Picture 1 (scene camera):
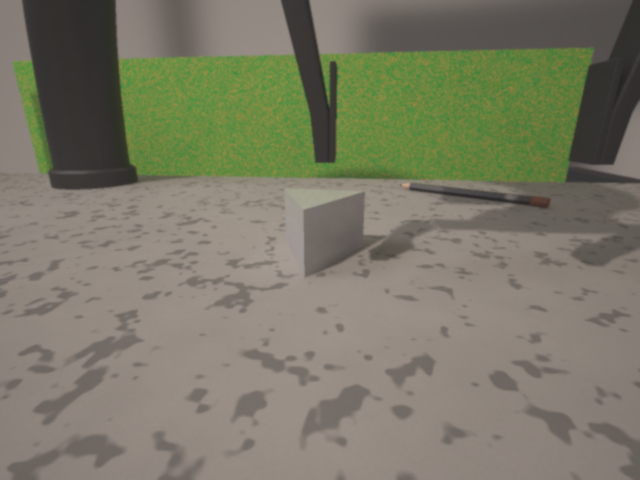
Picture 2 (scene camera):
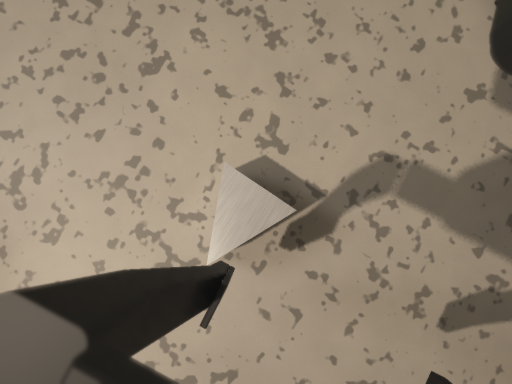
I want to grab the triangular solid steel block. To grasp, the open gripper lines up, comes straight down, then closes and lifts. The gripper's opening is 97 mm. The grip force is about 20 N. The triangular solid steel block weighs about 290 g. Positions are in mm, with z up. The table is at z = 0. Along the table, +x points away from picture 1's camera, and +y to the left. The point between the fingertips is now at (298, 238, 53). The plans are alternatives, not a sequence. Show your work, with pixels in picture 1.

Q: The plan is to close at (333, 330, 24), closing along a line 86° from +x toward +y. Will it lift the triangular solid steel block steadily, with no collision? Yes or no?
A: Open fingertips: (161, 210) and (342, 213)
Their height above the table: 24 mm
Way in: a finger hits the triangular solid steel block at (346, 195).
Answer: No

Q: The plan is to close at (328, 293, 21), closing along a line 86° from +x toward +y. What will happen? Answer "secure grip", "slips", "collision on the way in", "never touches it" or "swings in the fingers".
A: Open fingertips: (227, 216) and (415, 219)
Their height above the table: 21 mm
Way in: clear.
The fingers overlap it by 11 mm from their tips.
Width at the pads: 32 mm
Once gripped, the pads press on it about 25° from head-on.
Weight: about 290 g
Center of mass: (318, 225), 5 mm horizontally from the middle of where it's gripped
The pads can hold that.
Answer: secure grip

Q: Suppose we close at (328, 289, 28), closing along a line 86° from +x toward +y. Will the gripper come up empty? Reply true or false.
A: Open fingertips: (234, 205) and (423, 207)
Their height above the table: 28 mm
Way in: clear.
The fingers overlap it by 5 mm from their tips.
Width at the pads: 32 mm
Once gripped, the pads press on it about 25° from head-on.
Weight: about 290 g
Center of mass: (318, 225), 5 mm horizontally from the middle of where it's gripped
The pads can hold that.
Answer: false
